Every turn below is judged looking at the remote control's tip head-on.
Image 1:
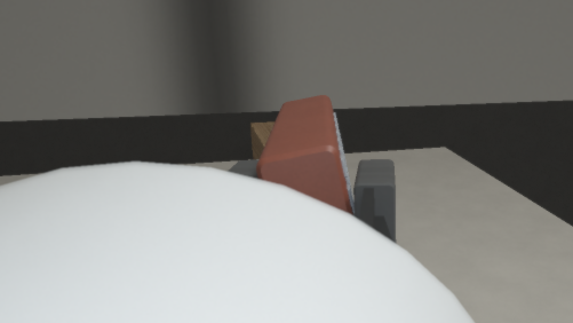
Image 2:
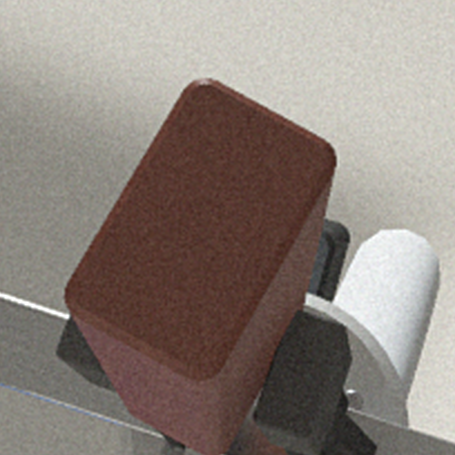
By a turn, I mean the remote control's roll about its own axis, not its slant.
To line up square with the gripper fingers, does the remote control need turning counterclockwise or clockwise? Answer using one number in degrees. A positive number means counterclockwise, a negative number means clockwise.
10.0
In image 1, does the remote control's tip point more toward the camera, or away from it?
away
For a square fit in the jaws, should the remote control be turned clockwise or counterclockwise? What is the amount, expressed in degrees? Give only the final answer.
counterclockwise, 10.0°
